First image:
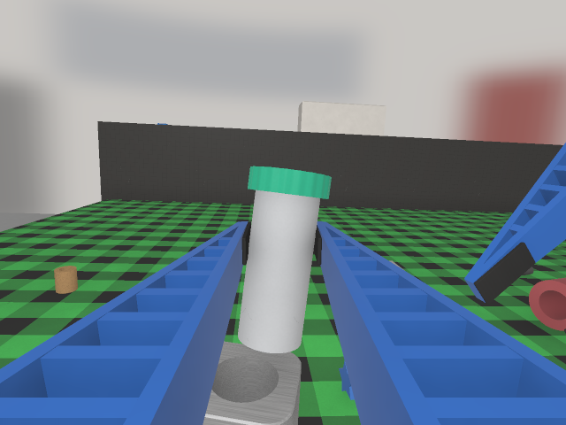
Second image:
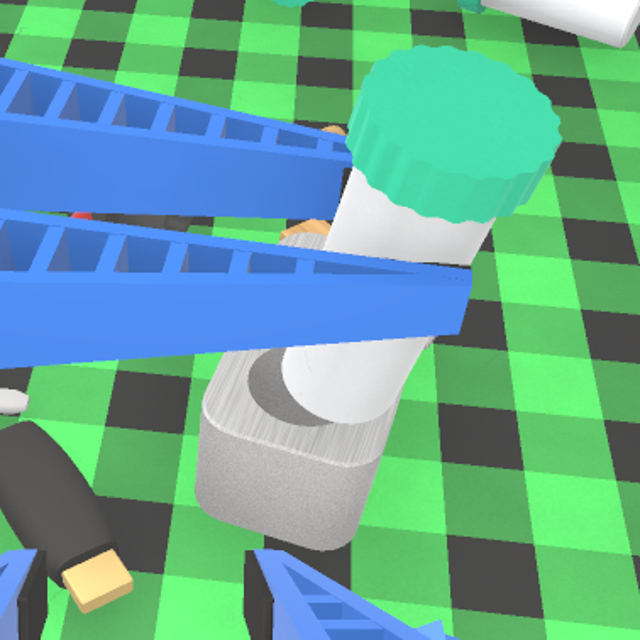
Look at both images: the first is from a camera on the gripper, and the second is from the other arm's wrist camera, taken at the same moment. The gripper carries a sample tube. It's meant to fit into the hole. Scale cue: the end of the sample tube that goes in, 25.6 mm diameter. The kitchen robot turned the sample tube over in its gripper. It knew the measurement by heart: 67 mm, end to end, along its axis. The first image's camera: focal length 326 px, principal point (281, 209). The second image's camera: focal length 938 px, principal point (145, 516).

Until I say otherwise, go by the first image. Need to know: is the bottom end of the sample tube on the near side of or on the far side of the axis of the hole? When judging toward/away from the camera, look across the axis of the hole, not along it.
Far side
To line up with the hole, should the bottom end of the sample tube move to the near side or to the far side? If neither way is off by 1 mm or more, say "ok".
Near side
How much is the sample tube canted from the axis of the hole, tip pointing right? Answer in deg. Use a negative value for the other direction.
-5
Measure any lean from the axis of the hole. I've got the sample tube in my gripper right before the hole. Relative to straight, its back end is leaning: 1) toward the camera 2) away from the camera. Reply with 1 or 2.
2
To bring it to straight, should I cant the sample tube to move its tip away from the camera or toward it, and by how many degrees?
Tip away from the camera, 7°
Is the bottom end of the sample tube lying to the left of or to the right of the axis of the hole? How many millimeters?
Right, 9.3 mm
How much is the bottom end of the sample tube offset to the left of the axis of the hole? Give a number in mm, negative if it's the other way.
-9.3
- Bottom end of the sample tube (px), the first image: (269, 339)
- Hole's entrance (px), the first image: (244, 376)
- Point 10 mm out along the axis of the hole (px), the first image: (245, 353)
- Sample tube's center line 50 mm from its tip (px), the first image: (285, 216)
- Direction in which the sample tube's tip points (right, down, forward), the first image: [-0.13, 0.99, 0.05]
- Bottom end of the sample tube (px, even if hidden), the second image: (338, 378)
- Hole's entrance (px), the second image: (304, 383)
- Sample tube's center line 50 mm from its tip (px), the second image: (421, 197)
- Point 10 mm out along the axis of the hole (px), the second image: (311, 352)
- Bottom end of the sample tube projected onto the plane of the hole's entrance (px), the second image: (329, 415)
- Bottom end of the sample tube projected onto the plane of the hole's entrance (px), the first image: (268, 367)
